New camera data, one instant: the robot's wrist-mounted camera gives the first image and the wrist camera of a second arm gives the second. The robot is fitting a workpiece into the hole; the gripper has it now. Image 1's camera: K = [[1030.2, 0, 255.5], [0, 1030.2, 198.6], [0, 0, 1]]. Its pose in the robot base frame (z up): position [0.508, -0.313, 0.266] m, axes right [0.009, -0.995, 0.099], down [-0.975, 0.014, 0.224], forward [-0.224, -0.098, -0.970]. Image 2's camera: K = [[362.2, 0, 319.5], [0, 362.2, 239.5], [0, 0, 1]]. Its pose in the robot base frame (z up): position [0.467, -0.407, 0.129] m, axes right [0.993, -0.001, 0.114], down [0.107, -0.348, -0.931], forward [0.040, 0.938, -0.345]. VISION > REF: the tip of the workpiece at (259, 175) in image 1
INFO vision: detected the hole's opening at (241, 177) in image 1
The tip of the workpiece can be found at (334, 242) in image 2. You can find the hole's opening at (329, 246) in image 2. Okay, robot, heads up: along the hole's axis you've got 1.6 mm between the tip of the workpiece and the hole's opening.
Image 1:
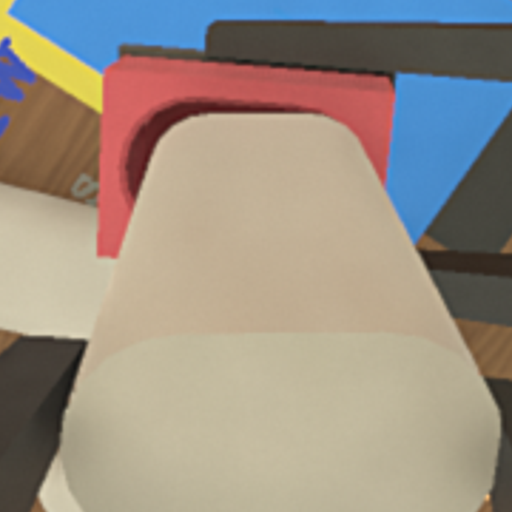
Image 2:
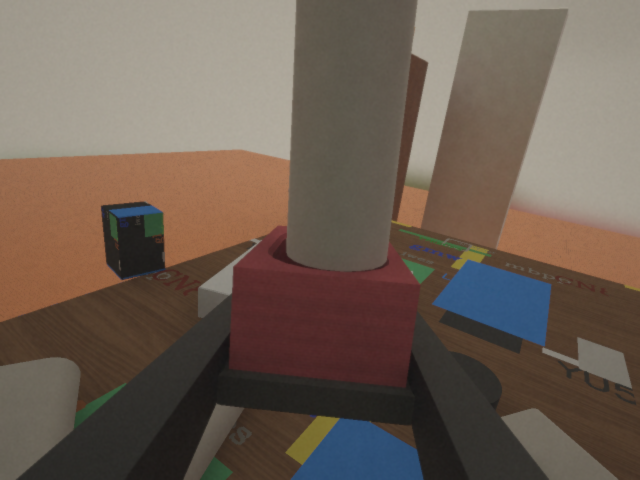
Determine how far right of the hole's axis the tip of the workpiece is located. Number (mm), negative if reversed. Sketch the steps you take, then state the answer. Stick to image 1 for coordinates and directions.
Leading end at (259, 175), hole at (241, 177)
Gap along the axis ≈ 1.6 mm
Pushed straight in, it lands at (259, 173)
Its miss has a component of 18.1 px right
Scale that way ≈ 6.0 px/mm
Offset = 18.1 / 6.0 = 3.0 mm
=> 3.0
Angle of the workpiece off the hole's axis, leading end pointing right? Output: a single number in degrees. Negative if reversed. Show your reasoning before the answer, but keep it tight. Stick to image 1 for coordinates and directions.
Leading end at (259, 175)
50 mm back along its center line: (268, 282)
If it were straight, that would be at (234, 271)
The difference has a component of 33.6 px right
At about 8.48 px/mm, that's 33.6 / 8.48 = 4.0 mm
Its tail end leans asin(4.0 / 50) = 5° that way, so its leading end points left
=> -5
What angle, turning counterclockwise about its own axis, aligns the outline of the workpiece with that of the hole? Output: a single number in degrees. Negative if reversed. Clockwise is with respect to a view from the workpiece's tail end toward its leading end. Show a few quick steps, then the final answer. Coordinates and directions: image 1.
Across its leading end, its midline runs from (150, 176) to (367, 174)
Matched to the hole, that would run from (150, 168) to (366, 182)
So it's rolled about 4° counterclockwise
=> -4
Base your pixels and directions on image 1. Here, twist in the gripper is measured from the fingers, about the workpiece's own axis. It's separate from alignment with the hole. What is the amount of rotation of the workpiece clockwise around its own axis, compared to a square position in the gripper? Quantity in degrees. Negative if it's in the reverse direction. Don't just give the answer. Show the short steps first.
Across its leading end, its midline runs from (150, 176) to (367, 174)
Square in the fingers, that would run from (150, 168) to (366, 182)
So it's rolled about 4° counterclockwise
=> -4
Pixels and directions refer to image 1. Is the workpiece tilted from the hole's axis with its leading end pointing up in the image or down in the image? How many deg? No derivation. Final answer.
1° up
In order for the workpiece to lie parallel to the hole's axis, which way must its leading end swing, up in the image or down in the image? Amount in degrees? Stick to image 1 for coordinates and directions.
1° down
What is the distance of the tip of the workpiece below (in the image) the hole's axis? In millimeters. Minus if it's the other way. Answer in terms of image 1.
-0.8
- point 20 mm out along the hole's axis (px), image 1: (231, 208)
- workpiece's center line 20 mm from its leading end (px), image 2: (340, 152)
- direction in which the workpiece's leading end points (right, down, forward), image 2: [-0.06, 0.96, 0.27]
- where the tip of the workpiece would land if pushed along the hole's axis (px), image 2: (333, 249)
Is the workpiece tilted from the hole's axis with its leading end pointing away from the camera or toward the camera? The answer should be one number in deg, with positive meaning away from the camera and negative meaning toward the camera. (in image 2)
5
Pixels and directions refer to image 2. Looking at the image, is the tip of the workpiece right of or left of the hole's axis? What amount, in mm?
1.0 mm right
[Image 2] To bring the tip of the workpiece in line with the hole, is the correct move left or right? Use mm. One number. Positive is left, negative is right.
1.0
